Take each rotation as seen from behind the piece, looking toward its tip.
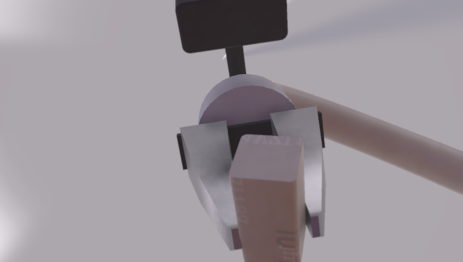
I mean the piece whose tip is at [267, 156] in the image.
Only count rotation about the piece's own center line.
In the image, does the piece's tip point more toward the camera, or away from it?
Toward
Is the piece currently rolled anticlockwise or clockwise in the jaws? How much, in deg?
Anticlockwise, 19°
